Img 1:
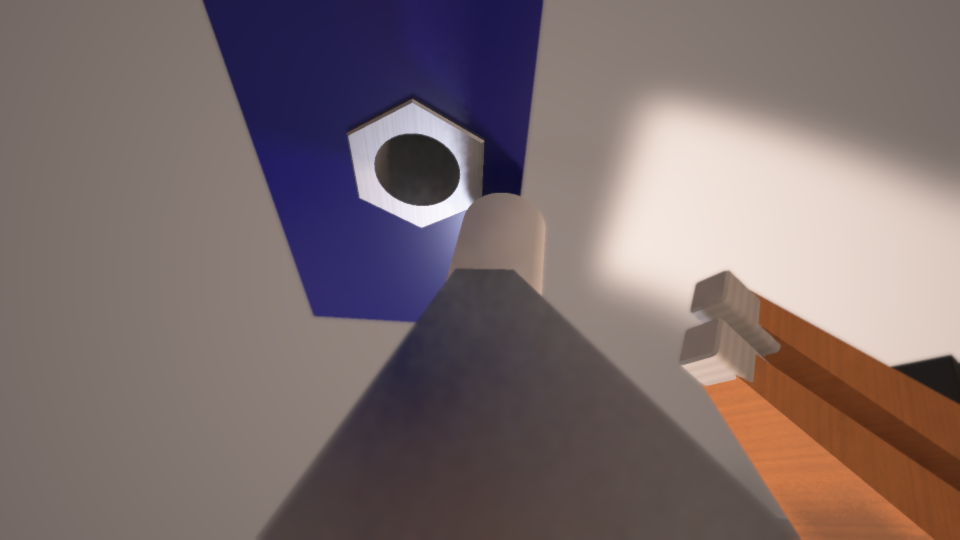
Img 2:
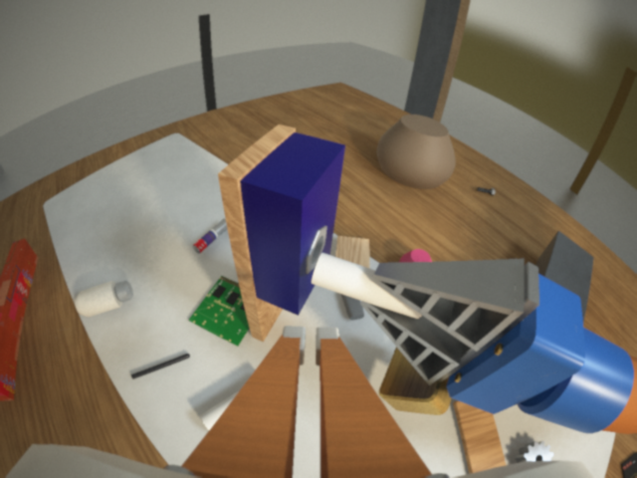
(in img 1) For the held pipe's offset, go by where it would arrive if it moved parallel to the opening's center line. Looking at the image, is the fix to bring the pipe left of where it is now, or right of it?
The fix is to bring it left.
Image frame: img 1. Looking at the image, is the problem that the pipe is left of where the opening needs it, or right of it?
It's right of it.
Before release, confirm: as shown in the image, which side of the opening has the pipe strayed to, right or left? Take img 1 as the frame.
Right
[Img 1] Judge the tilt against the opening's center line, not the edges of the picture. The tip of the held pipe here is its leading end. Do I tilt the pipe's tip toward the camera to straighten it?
Yes.
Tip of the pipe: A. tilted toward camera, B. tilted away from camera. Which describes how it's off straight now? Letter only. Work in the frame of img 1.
B
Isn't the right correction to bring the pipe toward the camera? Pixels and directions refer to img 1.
Yes
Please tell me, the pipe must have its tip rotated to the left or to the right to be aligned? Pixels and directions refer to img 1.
To the left.
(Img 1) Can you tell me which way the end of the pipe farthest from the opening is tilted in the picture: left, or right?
Left
